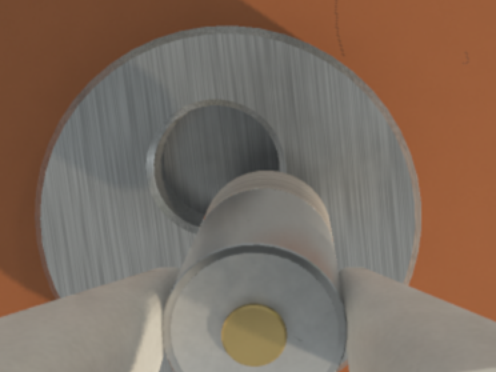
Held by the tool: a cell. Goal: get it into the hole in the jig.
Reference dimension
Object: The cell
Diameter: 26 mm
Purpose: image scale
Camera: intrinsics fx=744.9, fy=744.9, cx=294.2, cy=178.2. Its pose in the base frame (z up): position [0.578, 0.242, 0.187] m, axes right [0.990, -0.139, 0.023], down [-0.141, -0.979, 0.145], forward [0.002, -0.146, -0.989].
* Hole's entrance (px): x=216, y=169
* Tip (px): x=267, y=232
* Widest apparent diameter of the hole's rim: 127 px
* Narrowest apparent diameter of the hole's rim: 124 px
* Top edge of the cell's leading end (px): x=266, y=170
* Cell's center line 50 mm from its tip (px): x=254, y=333
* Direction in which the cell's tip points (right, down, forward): [0.00, -0.21, 0.98]

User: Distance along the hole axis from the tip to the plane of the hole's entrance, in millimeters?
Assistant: Unclear when looking along the axis: roughly 9 to 27 mm. A look from the side would help.
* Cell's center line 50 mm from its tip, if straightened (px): x=262, y=310
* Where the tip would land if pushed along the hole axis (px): x=268, y=214

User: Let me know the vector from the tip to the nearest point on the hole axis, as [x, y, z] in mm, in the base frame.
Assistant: [-10.2, 12.1, 0.0]

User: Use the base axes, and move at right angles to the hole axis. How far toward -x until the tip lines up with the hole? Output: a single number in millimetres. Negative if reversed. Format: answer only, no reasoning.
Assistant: 10.2

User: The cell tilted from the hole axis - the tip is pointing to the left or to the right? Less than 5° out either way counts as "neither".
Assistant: neither

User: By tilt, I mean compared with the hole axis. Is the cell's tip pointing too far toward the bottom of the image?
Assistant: No

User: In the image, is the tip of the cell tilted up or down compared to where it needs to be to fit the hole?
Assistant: up

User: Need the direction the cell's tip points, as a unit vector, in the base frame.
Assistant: [0.03, 0.06, -1.00]

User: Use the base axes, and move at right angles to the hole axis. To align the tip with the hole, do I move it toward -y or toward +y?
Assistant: +y

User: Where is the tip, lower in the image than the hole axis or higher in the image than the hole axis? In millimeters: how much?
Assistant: Lower, 10.6 mm

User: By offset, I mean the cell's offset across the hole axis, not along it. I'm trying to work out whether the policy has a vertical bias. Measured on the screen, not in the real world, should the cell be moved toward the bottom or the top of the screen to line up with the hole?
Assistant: Top
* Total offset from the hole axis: 15.8 mm
